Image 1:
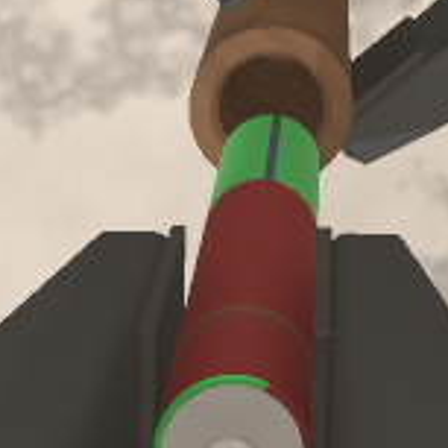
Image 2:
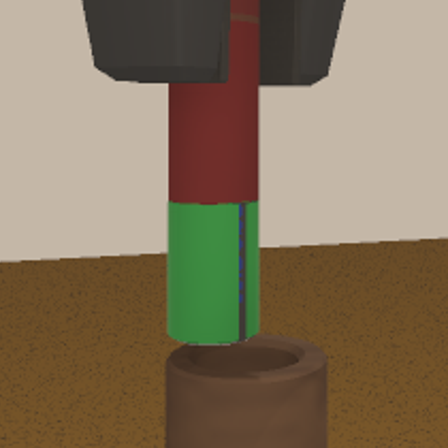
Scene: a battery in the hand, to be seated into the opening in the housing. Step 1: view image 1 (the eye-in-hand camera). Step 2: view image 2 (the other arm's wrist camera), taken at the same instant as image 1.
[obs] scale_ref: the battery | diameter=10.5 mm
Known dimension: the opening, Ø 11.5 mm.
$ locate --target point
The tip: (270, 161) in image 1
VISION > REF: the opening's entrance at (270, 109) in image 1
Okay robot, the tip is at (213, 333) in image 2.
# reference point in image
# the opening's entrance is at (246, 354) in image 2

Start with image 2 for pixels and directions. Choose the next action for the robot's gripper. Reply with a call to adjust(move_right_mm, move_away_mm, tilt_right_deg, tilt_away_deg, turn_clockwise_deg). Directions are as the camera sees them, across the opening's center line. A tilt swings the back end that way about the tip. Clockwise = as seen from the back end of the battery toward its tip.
adjust(3.7, -3.5, 0, 0, 0)
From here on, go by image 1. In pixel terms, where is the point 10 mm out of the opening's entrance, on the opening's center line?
(264, 150)
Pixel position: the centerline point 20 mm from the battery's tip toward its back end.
(257, 262)
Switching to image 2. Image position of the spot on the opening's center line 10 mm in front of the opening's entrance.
(246, 262)
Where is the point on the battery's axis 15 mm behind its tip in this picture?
(214, 202)
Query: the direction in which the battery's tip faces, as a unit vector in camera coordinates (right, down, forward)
[0.00, 1.00, -0.04]
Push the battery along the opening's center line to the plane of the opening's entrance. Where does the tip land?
(213, 346)
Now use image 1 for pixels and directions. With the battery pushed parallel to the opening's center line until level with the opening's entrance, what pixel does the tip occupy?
(271, 156)
